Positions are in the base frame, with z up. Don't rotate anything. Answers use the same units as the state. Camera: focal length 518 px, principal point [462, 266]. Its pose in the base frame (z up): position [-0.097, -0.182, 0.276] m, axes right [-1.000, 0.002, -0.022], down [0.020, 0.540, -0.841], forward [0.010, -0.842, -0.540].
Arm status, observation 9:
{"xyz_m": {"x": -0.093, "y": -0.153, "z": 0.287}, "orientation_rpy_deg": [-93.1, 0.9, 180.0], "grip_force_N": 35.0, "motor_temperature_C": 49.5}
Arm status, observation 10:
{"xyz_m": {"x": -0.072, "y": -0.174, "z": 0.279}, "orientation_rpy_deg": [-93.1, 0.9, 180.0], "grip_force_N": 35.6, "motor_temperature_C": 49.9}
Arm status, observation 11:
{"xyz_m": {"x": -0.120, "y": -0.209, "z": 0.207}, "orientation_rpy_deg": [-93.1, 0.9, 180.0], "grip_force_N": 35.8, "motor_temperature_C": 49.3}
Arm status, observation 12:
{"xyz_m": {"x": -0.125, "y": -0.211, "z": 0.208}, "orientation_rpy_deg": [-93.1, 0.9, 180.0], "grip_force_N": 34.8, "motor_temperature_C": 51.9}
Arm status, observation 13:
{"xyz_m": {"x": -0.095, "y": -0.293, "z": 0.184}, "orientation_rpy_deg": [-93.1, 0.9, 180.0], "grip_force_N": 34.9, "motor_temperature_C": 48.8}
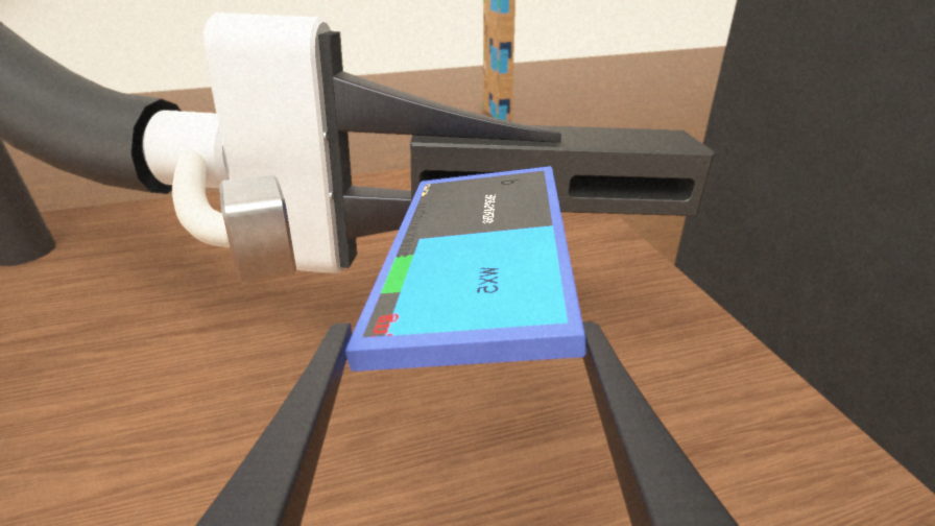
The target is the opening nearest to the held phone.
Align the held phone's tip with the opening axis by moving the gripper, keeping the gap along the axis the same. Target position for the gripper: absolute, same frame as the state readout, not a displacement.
{"x": -0.095, "y": -0.292, "z": 0.171}
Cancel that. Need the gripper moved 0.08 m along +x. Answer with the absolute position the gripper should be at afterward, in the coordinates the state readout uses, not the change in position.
{"x": -0.015, "y": -0.293, "z": 0.184}
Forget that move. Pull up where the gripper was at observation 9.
{"x": -0.093, "y": -0.153, "z": 0.287}
